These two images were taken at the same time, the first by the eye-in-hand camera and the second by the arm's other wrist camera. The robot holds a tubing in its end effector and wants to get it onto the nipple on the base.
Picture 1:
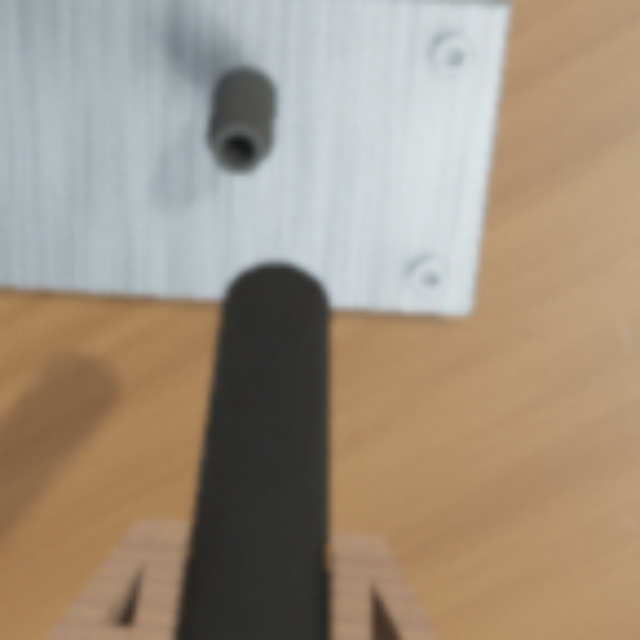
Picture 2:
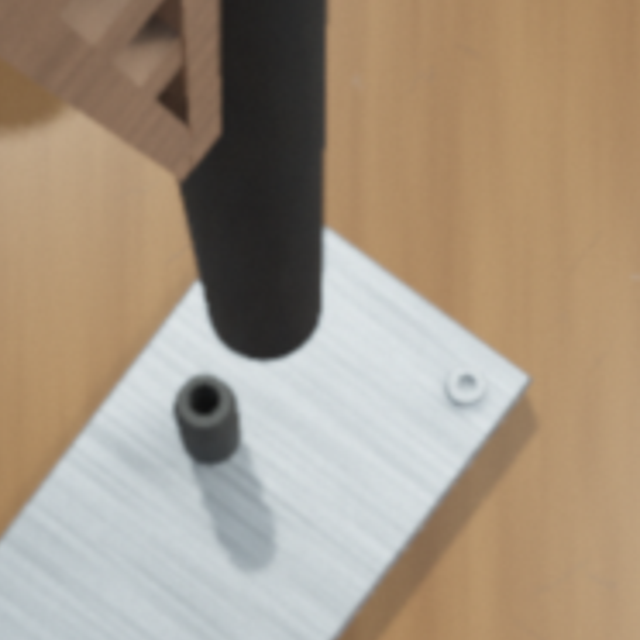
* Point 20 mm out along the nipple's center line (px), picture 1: (225, 244)

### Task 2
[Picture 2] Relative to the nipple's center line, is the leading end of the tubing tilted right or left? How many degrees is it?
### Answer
Right, 1°
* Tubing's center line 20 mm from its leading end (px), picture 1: (267, 428)

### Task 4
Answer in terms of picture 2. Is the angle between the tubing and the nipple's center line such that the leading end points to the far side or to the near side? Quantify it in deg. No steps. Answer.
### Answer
Near side, 2°

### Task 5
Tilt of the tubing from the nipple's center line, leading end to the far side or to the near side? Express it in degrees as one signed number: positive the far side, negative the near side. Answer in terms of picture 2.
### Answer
-2
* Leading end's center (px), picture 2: (264, 305)

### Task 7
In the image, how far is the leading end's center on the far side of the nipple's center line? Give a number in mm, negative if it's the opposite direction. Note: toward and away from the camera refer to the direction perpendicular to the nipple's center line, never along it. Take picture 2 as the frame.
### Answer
0.3
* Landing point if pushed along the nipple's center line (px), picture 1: (285, 194)
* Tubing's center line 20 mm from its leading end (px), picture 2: (253, 192)
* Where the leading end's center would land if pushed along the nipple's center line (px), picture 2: (267, 388)
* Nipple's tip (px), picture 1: (238, 150)
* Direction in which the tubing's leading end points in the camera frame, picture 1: [0.00, -0.51, 0.86]
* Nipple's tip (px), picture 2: (203, 399)
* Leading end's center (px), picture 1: (276, 309)

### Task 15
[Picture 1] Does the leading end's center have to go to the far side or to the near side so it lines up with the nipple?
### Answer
Near side
